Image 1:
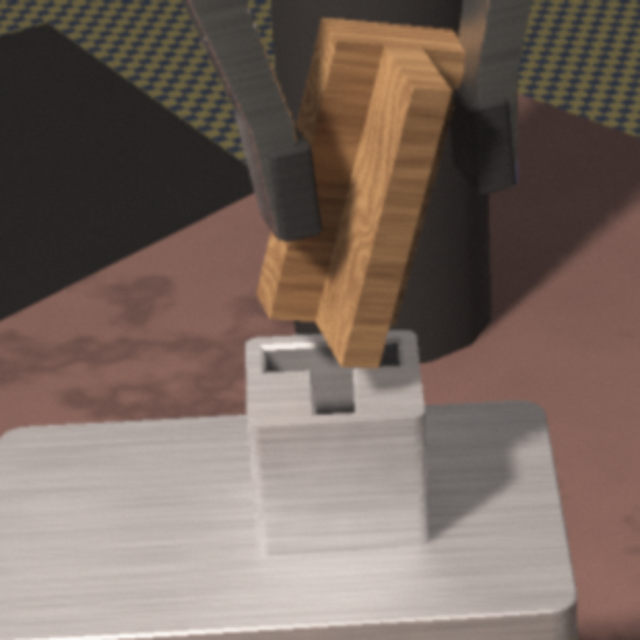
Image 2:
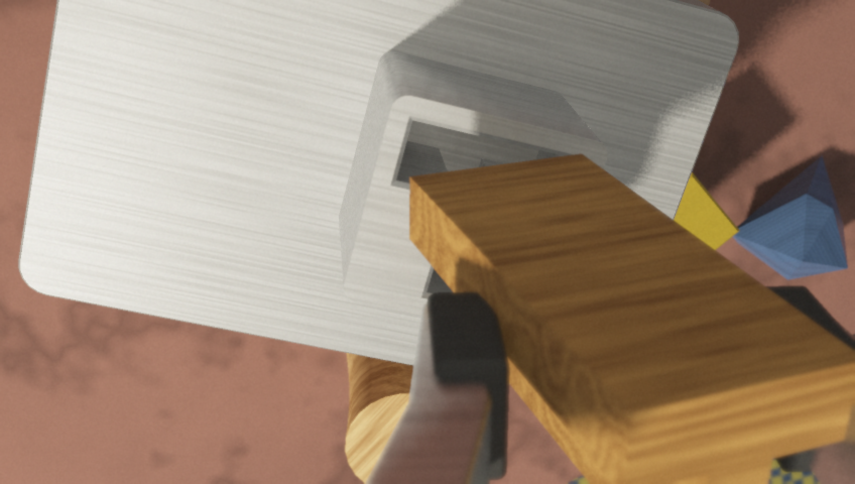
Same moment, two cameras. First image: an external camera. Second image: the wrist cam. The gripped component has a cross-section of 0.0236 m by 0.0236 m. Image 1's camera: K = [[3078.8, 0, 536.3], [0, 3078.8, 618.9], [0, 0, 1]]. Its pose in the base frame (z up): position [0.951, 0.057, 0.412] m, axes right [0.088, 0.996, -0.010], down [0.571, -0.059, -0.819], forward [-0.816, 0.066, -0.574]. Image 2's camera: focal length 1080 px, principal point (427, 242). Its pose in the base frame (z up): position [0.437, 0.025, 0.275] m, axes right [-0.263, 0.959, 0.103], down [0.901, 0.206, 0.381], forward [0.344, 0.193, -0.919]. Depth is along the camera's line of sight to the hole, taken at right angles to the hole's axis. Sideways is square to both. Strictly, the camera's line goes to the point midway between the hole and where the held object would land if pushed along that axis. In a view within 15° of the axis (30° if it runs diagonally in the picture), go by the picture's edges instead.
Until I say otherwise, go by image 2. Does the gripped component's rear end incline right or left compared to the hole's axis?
right

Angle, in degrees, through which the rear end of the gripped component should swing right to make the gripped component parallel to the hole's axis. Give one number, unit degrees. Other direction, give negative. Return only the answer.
-12.6

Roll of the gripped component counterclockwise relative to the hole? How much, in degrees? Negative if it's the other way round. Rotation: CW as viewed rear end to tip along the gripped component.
15.5

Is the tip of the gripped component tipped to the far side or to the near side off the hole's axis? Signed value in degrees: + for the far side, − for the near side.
-8.9

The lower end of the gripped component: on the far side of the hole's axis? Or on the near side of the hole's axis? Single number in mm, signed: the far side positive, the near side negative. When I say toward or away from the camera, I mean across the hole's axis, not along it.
0.8
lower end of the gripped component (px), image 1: (339, 332)
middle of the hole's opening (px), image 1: (333, 377)
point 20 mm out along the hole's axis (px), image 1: (327, 276)
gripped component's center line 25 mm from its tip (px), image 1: (371, 205)
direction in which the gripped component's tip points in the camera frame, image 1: [-0.25, 0.81, 0.53]
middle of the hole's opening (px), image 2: (474, 222)
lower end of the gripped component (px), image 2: (494, 249)
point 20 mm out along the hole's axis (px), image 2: (497, 283)
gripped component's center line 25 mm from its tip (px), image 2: (586, 343)
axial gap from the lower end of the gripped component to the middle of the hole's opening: 8.9 mm
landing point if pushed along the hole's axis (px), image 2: (484, 224)
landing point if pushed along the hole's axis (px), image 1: (341, 376)

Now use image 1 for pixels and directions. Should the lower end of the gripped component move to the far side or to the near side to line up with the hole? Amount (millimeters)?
0.1 mm to the near side

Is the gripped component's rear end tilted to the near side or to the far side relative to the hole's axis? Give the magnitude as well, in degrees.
0.7° to the far side

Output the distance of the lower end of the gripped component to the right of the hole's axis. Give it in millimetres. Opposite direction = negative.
1.4

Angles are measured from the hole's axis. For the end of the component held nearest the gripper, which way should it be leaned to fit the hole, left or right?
left

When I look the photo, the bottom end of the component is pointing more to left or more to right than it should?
left
